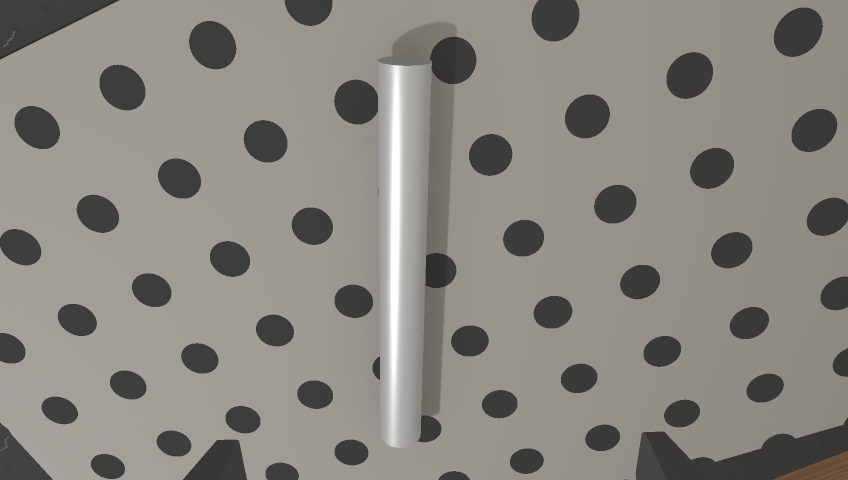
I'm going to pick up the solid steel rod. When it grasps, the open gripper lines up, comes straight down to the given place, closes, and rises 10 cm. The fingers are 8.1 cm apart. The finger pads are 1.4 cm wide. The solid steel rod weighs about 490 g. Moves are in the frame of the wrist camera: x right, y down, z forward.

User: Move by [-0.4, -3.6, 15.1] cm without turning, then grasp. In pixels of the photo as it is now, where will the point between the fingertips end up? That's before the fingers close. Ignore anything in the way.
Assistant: [422, 259]

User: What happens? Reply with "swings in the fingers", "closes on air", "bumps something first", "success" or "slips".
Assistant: success

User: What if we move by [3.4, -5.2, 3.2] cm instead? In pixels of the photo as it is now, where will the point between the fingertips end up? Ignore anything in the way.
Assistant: [568, 212]

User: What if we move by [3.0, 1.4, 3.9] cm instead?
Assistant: [547, 458]

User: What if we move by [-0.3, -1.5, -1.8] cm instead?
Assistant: [423, 407]

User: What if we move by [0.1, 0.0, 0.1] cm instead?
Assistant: [443, 454]

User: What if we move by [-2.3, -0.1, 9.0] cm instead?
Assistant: [366, 364]
